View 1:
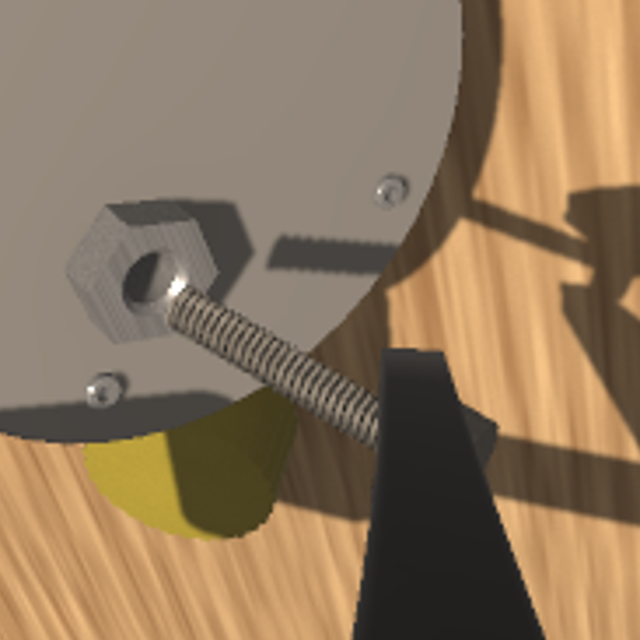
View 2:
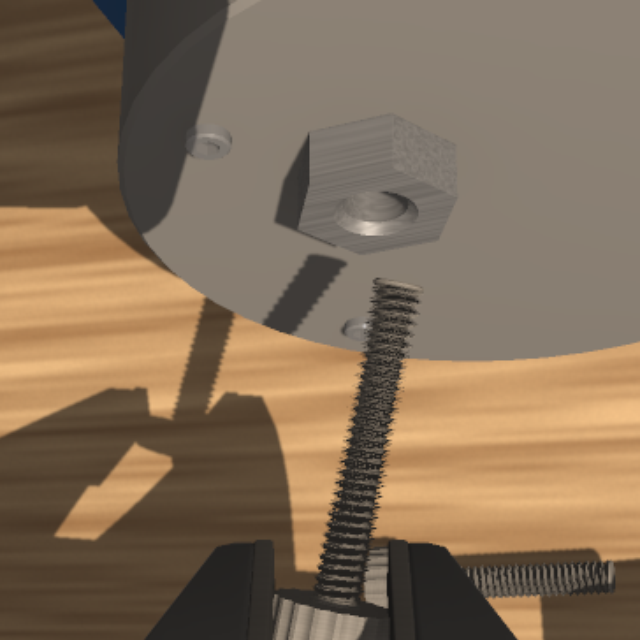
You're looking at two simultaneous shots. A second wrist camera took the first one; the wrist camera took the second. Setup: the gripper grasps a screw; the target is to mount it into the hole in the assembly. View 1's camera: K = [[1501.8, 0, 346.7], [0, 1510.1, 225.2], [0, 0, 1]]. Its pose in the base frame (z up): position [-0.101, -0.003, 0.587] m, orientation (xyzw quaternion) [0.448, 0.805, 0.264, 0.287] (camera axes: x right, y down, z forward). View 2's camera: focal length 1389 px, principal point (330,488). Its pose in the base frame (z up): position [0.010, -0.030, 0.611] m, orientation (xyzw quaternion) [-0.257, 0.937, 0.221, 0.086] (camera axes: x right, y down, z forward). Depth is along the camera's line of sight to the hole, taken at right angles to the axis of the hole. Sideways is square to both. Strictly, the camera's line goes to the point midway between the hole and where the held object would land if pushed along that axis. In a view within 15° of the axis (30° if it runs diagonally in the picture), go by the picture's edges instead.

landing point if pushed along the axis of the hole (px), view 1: (141,270)
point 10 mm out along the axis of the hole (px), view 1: (201,325)
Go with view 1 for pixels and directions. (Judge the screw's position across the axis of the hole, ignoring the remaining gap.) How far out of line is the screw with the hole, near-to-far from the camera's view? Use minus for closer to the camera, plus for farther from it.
-2.6 mm
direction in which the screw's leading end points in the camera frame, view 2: [0.19, -0.98, -0.06]
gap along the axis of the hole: 8.3 mm
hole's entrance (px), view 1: (155,282)
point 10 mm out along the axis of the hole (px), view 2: (377,308)
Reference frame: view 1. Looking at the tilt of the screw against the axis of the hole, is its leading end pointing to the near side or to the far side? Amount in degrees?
near side, 23 deg
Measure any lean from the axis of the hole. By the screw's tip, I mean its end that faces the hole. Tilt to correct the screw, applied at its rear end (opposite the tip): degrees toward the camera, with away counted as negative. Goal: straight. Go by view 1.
23°
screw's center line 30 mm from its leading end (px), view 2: (336,599)
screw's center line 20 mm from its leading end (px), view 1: (337,400)
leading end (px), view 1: (179,305)
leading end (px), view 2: (399,283)
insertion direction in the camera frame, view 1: [-0.57, -0.42, 0.71]
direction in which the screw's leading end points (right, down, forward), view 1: [-0.82, -0.45, 0.34]
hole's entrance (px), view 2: (375,214)
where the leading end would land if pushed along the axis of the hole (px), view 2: (397,204)
